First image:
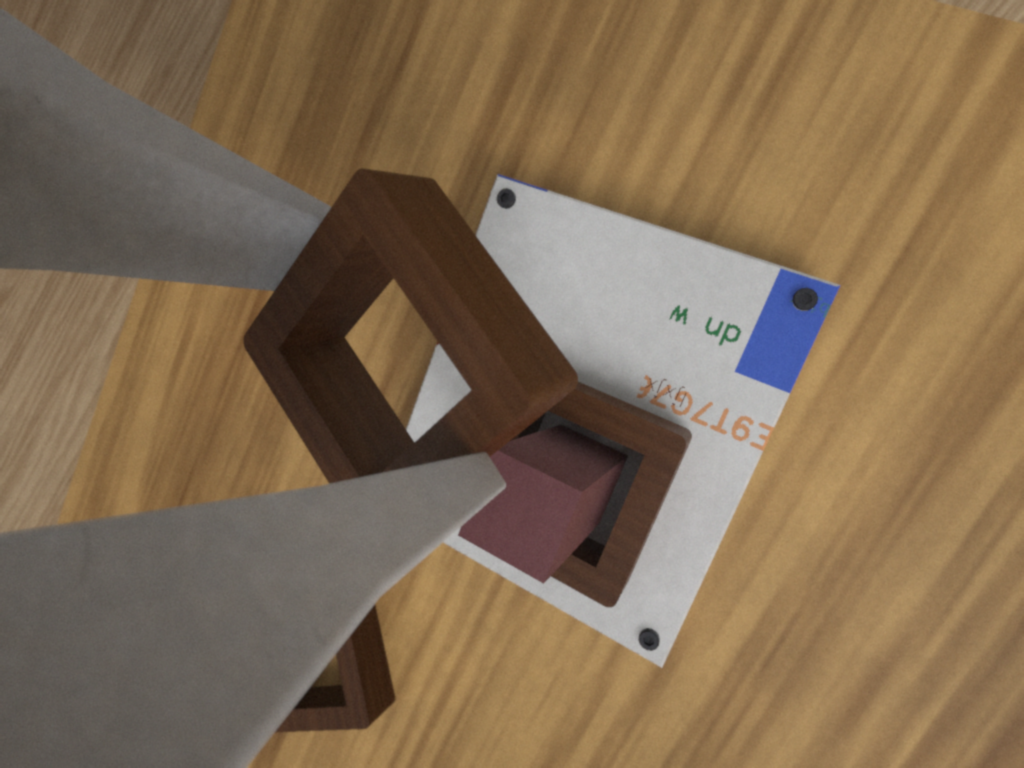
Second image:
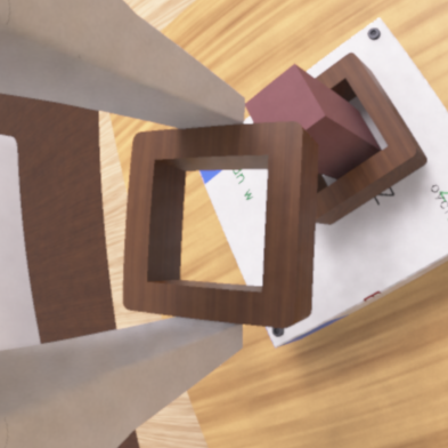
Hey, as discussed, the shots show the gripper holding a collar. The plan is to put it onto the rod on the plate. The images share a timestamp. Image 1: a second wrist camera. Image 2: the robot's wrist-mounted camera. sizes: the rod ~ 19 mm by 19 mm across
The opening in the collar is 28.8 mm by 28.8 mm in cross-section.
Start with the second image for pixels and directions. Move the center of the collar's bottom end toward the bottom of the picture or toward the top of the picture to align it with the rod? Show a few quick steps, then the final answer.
Leading end at [232, 226], rod at [282, 109]
Gap along the axis ≈ 9.8 mm
Pushed straight on, it lands at [254, 228]
Its miss has a component of 122.9 px toward the bottom of the picture
Scale that way ≈ 3.72 px/mm
Offset = 122.9 / 3.72 = 33.0 mm
Answer: up

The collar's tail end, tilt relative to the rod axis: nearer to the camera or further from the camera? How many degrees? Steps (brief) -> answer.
If it were straight, the collar would be seen about 38° from end-on
It's seen about 24° from end-on
Its tail end leans 38 - 24 = 14° nearer to the camera, so its leading end points further from the camera
Answer: nearer, 14°

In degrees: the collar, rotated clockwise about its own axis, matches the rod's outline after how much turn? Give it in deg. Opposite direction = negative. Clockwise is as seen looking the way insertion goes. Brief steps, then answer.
Across its leading end, its midline runs from [228, 312] to [237, 142]
Matched to the rod, that would run from [270, 303] to [198, 155]
So it's rolled about 31° clockwise
Answer: -31

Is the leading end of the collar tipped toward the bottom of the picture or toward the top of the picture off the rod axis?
down
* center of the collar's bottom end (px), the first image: [427, 352]
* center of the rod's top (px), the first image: [517, 514]
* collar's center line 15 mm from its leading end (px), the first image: [367, 366]
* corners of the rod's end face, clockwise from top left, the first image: [491, 447], [581, 492], [543, 583], [457, 535]
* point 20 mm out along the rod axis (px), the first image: [472, 544]
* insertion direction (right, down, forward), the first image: [0.37, -0.03, 0.93]
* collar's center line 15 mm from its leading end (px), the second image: [205, 221]
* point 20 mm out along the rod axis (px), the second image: [238, 86]
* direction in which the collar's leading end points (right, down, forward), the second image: [0.25, 0.06, 0.97]
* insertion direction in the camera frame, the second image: [0.48, 0.04, 0.88]
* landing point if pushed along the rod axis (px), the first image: [451, 353]

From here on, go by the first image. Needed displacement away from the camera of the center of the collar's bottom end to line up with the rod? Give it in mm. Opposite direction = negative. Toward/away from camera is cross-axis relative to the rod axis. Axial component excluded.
-4.7

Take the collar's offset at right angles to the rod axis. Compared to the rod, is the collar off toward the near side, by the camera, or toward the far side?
Toward the far side, 4.7 mm.
